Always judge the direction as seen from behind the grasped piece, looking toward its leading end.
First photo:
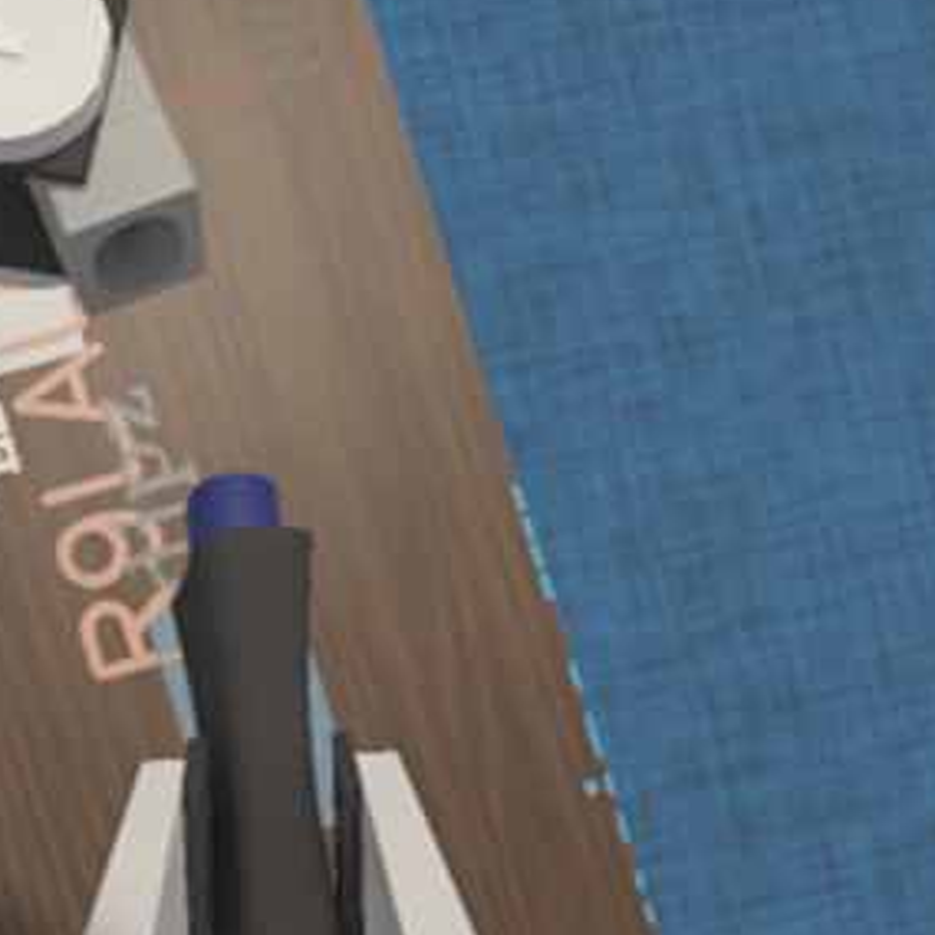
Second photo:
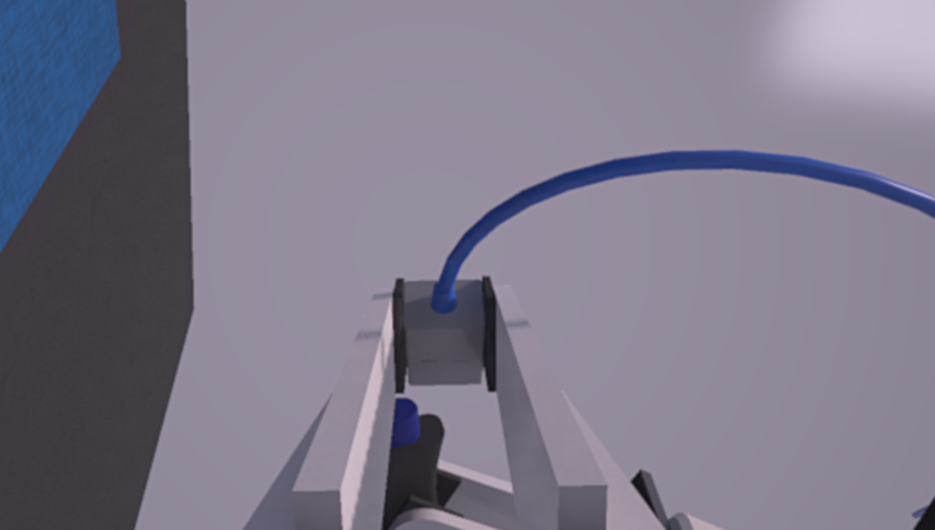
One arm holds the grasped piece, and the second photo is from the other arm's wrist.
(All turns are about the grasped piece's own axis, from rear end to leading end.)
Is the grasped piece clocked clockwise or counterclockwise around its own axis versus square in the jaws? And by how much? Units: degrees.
Clockwise, 13 degrees
